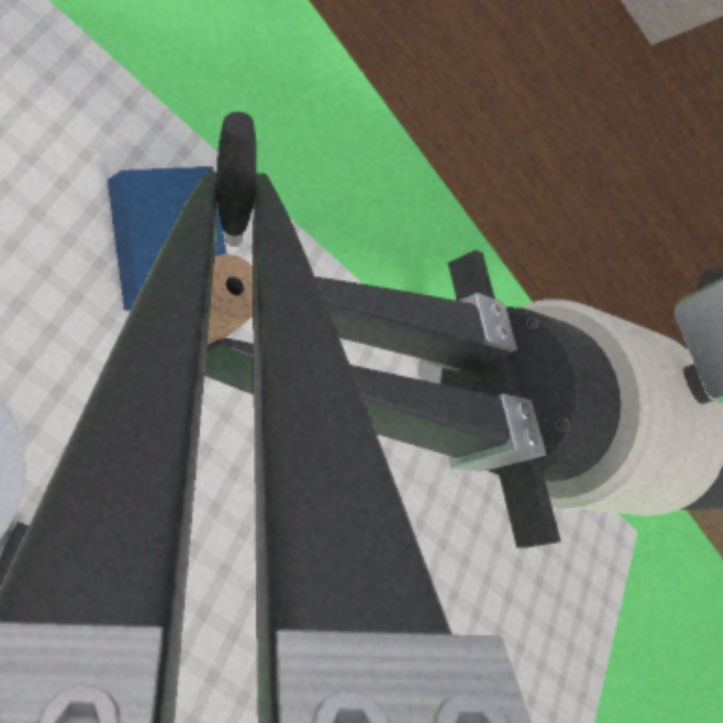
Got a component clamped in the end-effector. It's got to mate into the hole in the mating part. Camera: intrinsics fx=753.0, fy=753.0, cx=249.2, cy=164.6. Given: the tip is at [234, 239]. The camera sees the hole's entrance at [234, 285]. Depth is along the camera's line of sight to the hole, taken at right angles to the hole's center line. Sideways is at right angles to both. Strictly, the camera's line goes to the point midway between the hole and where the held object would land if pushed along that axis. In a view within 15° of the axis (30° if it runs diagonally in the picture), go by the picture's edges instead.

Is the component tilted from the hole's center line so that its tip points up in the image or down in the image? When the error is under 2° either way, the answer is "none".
down
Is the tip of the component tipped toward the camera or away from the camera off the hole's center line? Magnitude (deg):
17° away
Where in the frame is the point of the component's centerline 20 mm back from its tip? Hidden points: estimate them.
[236, 186]
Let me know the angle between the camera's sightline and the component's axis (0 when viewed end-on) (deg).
33
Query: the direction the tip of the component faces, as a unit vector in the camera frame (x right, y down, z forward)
[-0.04, 0.62, 0.78]
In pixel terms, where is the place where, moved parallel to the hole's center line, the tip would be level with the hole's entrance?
[215, 257]
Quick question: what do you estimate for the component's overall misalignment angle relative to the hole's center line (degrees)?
27
